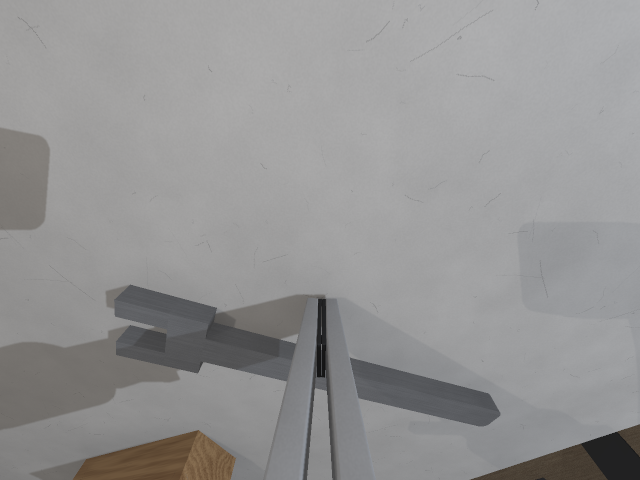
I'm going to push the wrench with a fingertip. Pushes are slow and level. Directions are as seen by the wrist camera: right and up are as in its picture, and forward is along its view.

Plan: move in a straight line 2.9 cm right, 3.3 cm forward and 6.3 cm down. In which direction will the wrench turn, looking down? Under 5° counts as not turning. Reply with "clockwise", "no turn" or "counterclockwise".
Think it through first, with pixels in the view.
The push goes from [321, 315] to [365, 395].
In the view, it goes mostly down.
The center of mass is at [309, 367].
The push's line passes right of the center of mass.
Pushing down, right of the center of mass, turns it clockwise.
Answer: clockwise

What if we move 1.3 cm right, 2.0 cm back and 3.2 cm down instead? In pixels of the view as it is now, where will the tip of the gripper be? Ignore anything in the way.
[350, 399]

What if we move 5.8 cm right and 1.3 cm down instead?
[432, 340]
